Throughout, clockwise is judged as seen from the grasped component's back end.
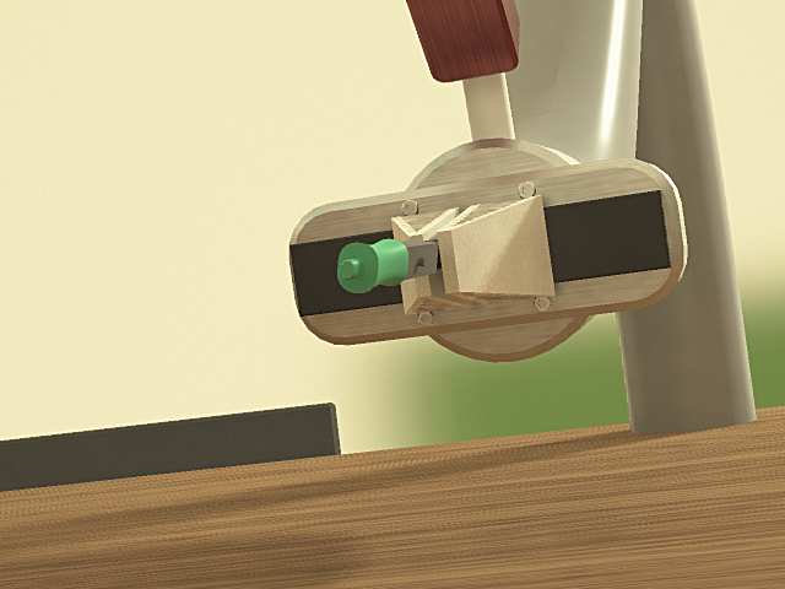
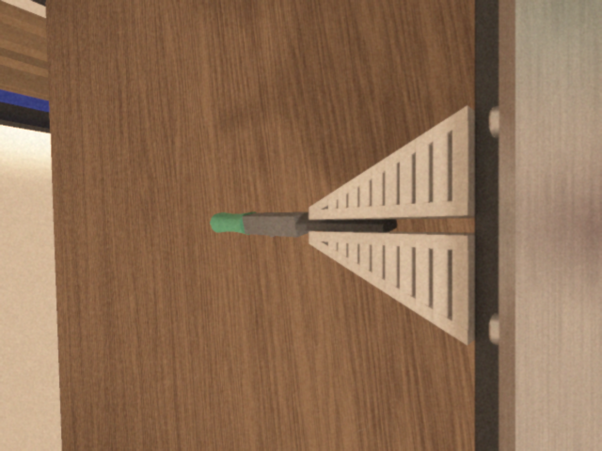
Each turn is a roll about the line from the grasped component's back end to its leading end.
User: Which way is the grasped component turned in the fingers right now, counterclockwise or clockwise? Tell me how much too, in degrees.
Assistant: Counterclockwise, 14 deg
